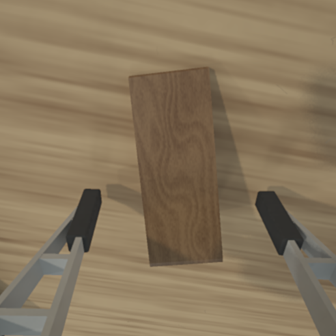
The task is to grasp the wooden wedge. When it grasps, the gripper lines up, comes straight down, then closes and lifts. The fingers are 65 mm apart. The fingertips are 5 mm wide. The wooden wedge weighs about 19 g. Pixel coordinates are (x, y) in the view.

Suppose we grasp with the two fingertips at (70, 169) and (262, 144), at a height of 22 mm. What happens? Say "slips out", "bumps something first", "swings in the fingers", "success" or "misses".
misses
